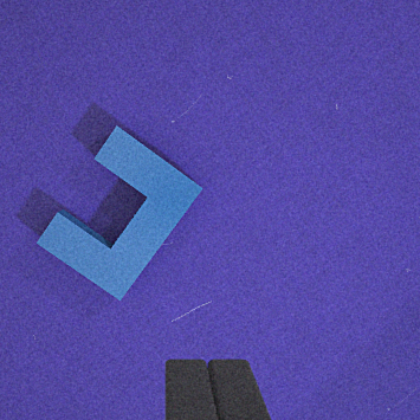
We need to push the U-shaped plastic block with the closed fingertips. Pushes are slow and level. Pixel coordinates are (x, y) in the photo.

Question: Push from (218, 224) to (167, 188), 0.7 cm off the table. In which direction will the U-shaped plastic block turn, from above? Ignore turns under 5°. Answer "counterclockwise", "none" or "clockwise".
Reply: counterclockwise
